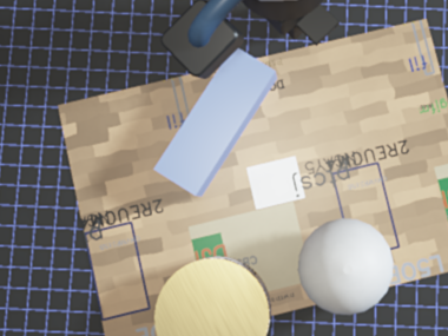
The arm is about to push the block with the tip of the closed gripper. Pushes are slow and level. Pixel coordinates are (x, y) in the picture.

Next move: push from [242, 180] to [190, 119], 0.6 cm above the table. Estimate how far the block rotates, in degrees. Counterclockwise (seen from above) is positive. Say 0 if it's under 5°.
-46
